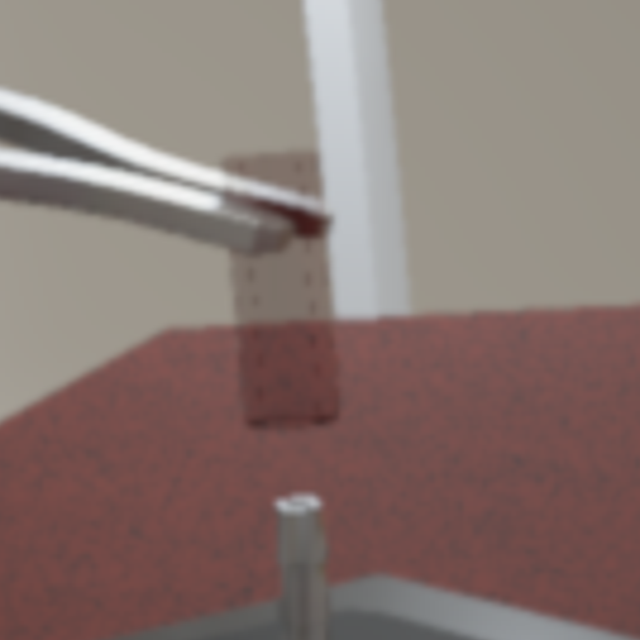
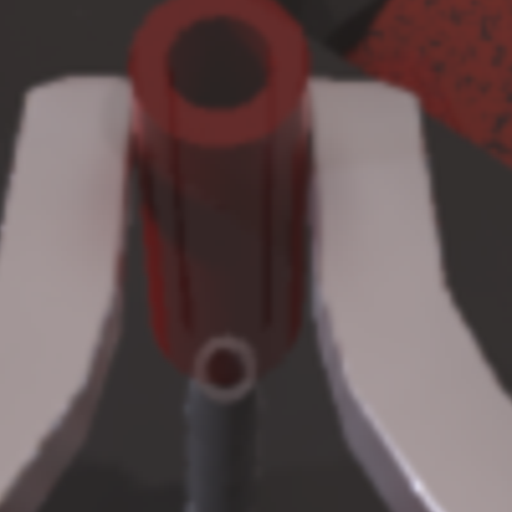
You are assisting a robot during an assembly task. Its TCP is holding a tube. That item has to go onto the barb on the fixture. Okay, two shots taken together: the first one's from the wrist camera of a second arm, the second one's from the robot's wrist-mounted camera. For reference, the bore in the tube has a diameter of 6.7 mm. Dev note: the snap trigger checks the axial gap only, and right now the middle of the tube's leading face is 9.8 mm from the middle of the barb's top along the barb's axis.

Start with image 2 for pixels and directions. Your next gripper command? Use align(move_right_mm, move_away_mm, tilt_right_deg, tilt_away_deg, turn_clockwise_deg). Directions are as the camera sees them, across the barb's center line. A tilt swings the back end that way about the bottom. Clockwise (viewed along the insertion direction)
align(0.0, 0.1, 2, 0, 0)
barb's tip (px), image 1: (298, 503)
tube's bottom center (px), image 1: (291, 421)
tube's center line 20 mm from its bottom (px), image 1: (278, 249)
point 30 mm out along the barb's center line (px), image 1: (277, 248)
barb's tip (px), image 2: (225, 368)
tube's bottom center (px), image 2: (226, 308)
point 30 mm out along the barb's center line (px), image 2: (230, 157)
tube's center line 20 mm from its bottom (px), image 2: (222, 160)
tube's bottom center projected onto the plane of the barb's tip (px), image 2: (225, 369)
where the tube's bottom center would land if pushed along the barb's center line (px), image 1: (297, 503)
